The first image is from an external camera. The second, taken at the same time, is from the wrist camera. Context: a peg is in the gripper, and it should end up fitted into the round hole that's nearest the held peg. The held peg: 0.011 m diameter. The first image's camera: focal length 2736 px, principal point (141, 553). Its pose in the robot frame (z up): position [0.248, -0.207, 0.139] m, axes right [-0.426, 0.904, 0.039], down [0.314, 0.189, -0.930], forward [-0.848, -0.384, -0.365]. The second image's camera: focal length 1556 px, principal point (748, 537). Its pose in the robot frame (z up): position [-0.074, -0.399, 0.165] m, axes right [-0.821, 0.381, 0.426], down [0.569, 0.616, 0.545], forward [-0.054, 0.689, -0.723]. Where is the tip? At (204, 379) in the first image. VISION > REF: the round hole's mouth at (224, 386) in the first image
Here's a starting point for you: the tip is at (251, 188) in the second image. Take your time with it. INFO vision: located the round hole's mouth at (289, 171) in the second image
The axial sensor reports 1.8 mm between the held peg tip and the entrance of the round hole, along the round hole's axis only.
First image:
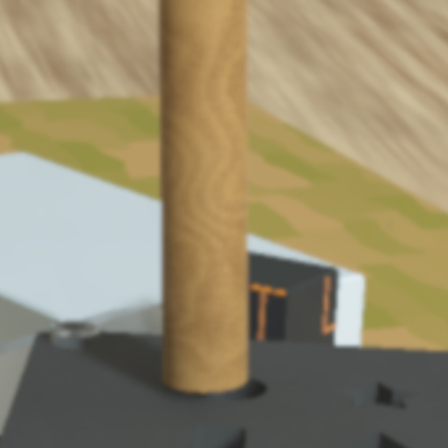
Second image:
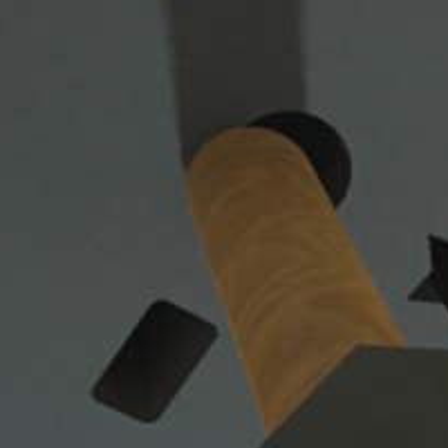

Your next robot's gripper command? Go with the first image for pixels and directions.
Swing the peg's rear end 3° to the right, pivoting on its tip. Shift the peg 3 mm to the right and 3 mm further from the camera. Then guide it straight in.
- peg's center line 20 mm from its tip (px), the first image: (204, 227)
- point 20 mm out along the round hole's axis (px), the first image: (232, 237)
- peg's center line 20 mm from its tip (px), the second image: (290, 277)
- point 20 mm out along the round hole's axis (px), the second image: (342, 264)
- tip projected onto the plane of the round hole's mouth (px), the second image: (247, 181)
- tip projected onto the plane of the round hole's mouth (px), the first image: (204, 392)
